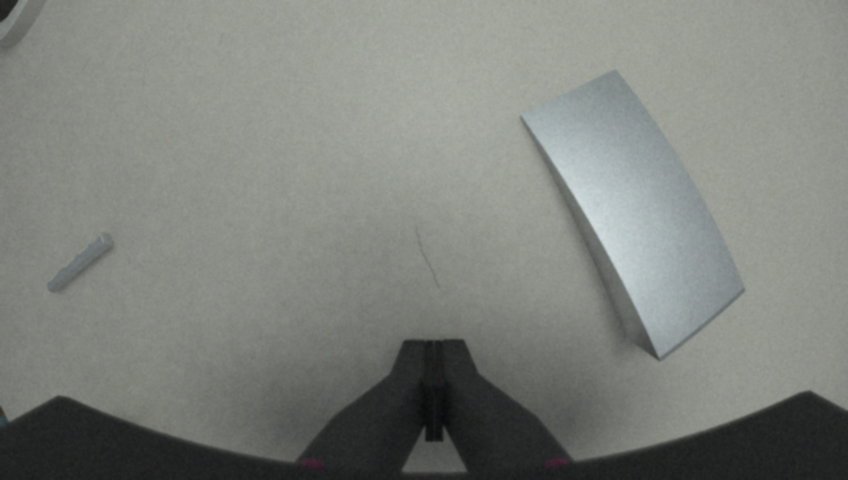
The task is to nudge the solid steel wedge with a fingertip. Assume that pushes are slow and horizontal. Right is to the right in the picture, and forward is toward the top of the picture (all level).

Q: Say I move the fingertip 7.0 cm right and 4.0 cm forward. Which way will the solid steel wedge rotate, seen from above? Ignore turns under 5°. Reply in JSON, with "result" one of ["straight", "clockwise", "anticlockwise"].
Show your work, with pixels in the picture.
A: The push goes from (434, 363) to (626, 251).
In the picture, it goes mostly right.
The center of mass is at (652, 235). Projected to the push's height, it's at (647, 234).
The push's line passes through the center of mass.
Pushing right, through the center of mass, slides it with almost no turn.
Answer: {"result": "straight"}

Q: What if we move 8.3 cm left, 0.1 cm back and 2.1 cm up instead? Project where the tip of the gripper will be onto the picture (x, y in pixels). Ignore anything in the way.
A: (195, 371)
